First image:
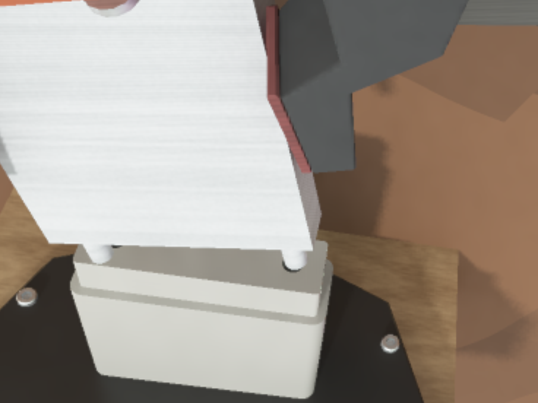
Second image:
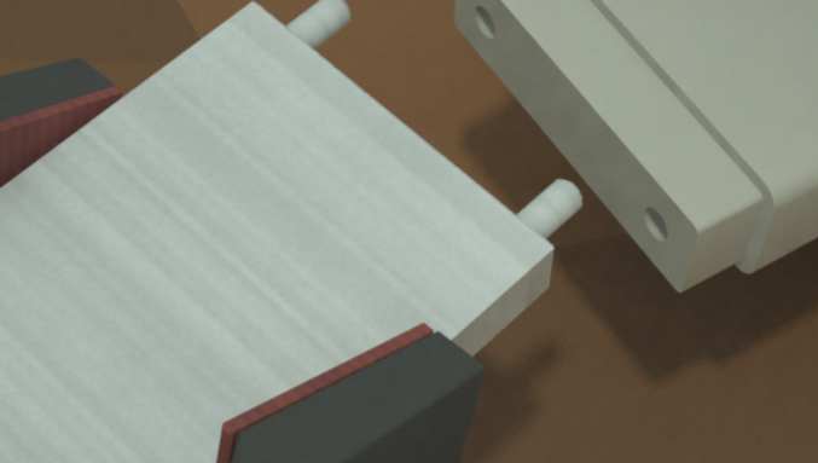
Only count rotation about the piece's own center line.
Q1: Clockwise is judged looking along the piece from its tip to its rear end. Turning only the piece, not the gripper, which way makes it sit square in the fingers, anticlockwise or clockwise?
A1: Clockwise
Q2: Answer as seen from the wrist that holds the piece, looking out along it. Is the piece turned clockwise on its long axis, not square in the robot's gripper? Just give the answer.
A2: Yes
